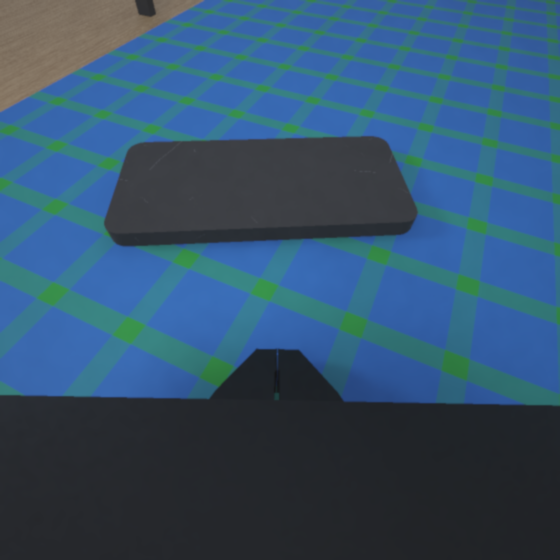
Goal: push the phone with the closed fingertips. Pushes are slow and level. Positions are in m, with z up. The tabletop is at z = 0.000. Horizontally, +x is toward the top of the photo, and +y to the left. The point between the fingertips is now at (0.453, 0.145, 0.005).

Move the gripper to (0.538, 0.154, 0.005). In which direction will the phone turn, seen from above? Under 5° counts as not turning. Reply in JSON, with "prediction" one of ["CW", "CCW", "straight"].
{"prediction": "straight"}

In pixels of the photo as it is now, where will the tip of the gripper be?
(260, 202)

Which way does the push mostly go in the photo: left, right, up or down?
up

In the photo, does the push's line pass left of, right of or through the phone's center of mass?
Through it

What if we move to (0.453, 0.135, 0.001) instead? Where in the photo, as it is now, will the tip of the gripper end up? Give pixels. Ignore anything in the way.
(302, 364)

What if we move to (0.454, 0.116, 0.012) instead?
(358, 350)
